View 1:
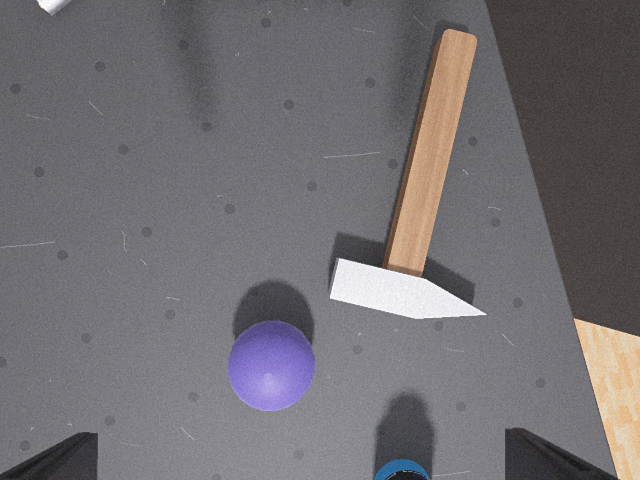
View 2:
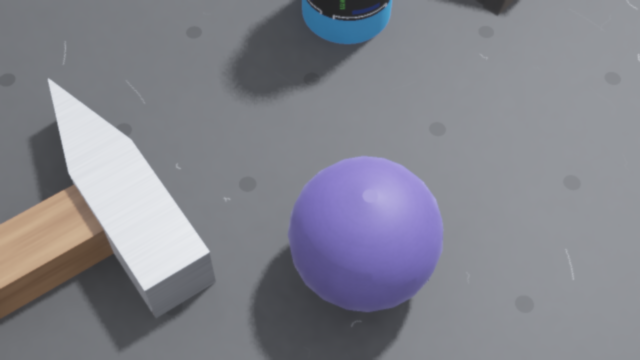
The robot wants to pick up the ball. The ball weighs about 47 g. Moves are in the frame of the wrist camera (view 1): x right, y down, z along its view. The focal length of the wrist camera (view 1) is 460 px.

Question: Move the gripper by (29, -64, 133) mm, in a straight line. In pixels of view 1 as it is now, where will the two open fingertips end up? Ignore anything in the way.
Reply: (268, 228) and (459, 229)

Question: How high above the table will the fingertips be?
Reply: 59 mm

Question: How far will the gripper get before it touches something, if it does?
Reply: All the way
